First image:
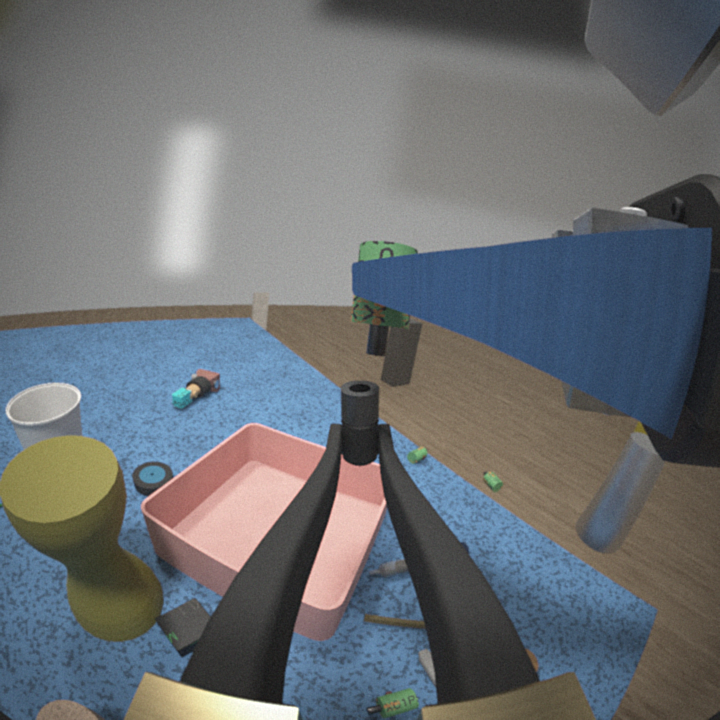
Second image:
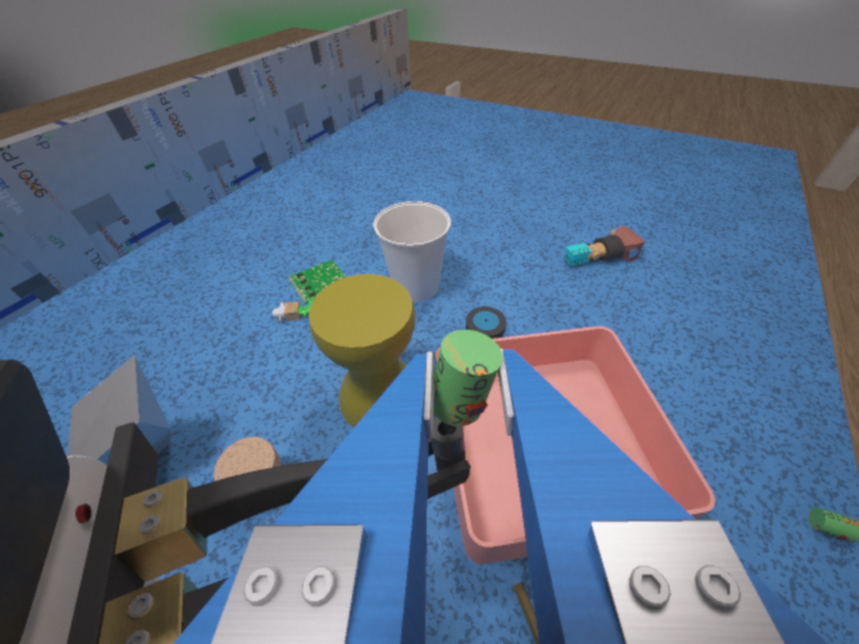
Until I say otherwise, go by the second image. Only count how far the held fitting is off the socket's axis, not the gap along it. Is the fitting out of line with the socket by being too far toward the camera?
Yes
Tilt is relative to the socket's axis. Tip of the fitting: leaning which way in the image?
Left
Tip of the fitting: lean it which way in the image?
Right
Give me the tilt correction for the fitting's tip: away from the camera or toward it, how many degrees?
Toward the camera, 1.9°
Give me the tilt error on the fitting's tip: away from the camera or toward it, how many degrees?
Away from the camera, 1.9°
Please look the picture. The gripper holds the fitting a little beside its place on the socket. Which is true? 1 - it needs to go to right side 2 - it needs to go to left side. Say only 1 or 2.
2
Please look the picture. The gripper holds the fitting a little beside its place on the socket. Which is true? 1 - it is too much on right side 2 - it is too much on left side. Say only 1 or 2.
1
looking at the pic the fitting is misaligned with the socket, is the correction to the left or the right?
to the left
